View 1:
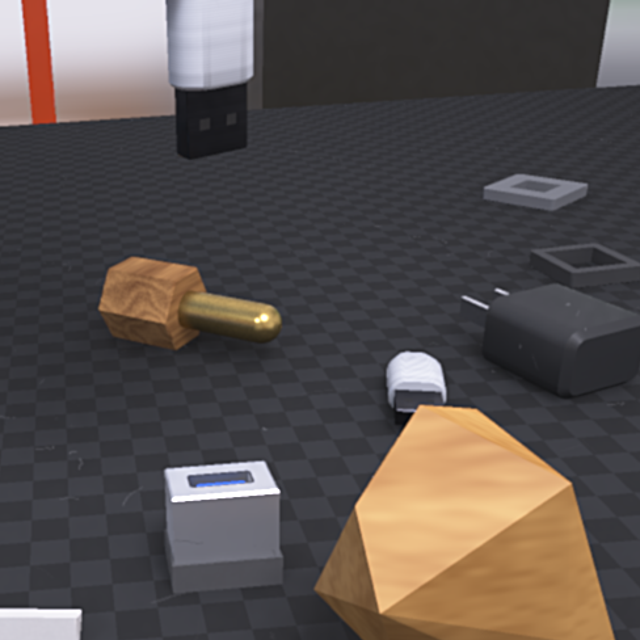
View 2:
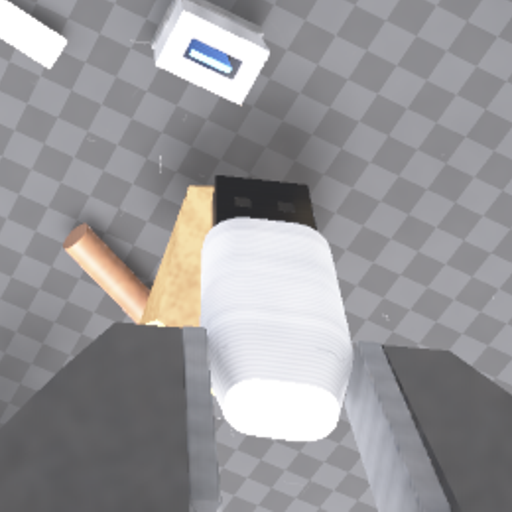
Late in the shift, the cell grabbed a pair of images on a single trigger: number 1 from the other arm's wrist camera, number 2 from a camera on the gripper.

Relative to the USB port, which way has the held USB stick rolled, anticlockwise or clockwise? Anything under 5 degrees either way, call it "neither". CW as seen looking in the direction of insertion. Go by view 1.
anticlockwise

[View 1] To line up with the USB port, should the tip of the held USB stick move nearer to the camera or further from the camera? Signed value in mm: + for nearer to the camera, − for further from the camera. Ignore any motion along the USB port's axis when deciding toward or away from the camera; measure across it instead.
1.0

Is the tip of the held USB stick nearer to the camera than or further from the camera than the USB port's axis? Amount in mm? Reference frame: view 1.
further, 1.0 mm

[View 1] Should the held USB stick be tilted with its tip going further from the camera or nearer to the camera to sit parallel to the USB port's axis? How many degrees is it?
nearer, 9 degrees

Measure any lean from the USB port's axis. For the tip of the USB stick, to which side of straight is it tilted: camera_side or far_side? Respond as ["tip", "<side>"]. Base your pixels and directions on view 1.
["tip", "far_side"]
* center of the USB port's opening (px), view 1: [220, 479]
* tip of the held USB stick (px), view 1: [212, 151]
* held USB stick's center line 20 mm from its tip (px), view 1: [209, 32]
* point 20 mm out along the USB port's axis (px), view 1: [218, 386]
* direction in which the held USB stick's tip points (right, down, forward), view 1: [0.07, 0.86, 0.50]
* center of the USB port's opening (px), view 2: [212, 59]
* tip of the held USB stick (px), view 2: [259, 193]
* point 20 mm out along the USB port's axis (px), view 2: [222, 89]
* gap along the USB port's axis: 64.1 mm
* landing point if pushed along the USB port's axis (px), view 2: [214, 54]
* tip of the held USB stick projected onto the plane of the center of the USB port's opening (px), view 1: [219, 476]
